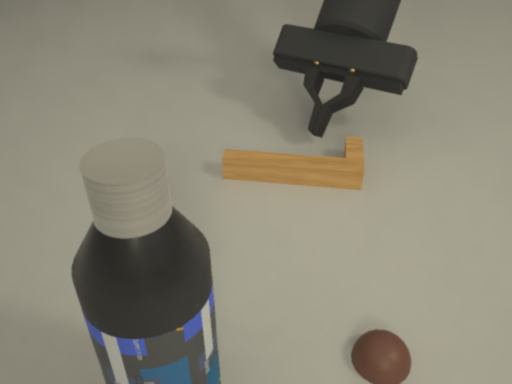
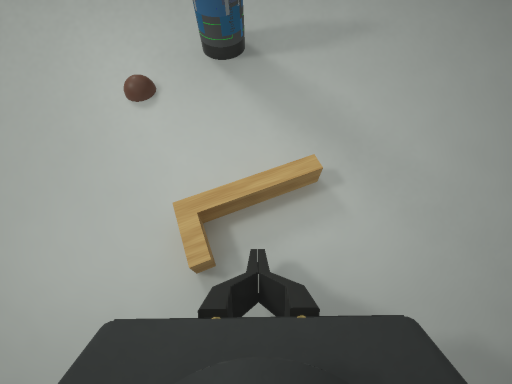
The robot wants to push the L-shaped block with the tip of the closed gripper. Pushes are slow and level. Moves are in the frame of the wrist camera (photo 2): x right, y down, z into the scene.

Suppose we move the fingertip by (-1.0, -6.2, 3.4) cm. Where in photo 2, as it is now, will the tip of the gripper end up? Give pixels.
(245, 172)

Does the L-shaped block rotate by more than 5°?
Yes.

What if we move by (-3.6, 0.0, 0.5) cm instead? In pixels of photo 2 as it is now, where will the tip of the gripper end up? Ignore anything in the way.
(204, 260)
